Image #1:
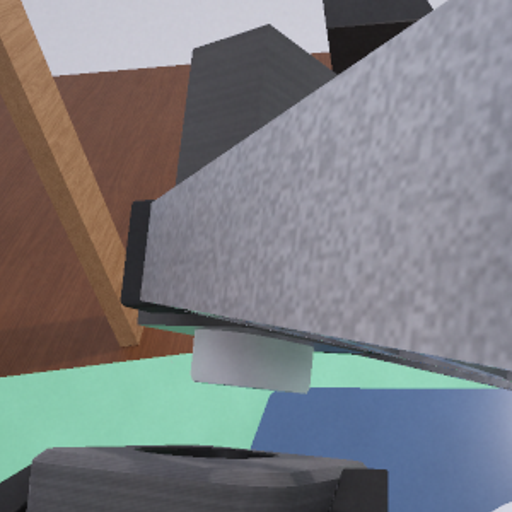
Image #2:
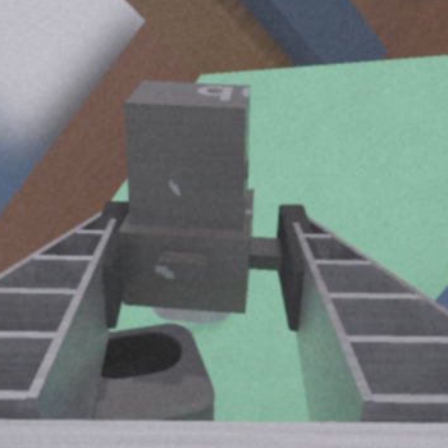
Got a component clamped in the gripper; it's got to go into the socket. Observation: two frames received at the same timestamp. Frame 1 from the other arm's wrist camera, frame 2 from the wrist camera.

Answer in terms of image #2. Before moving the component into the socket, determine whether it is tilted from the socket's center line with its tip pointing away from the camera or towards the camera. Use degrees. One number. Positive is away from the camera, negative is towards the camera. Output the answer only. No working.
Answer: +1

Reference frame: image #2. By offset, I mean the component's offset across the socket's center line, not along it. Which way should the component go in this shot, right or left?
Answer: It should go left.

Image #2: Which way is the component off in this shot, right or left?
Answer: It's off to the right.

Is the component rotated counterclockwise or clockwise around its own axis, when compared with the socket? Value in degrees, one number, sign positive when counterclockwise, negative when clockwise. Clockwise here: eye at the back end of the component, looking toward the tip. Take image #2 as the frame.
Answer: -22

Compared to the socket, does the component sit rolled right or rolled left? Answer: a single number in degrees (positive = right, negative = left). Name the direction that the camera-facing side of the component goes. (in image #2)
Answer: -22

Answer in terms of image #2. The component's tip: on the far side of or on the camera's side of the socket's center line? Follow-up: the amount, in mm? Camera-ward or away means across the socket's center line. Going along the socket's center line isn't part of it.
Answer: 5 mm to the far side

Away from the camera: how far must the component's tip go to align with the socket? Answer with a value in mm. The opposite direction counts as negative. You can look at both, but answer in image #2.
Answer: -5

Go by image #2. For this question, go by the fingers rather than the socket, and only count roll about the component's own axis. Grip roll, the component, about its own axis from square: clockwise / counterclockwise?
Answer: clockwise

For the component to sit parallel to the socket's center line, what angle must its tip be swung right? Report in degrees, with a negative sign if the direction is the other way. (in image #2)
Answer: -1
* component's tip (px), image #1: (252,388)
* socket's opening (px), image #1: (211,452)
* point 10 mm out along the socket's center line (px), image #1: (217,392)
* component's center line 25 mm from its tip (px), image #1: (266,258)
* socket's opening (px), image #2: (135,353)
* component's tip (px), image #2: (192,305)
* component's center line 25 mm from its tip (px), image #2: (191,227)
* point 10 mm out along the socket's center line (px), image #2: (134,324)
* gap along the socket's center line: 12 mm
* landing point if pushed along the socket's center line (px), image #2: (192,339)
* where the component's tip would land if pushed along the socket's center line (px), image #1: (246,448)

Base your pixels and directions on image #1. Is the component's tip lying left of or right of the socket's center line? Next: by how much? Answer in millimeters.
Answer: 6 mm right

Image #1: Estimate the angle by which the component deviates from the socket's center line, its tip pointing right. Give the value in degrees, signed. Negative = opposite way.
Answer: 0

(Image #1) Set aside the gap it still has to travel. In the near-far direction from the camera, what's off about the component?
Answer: It's too far from the camera.

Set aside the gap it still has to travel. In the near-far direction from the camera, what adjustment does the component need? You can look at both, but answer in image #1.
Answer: Move it nearer the camera.
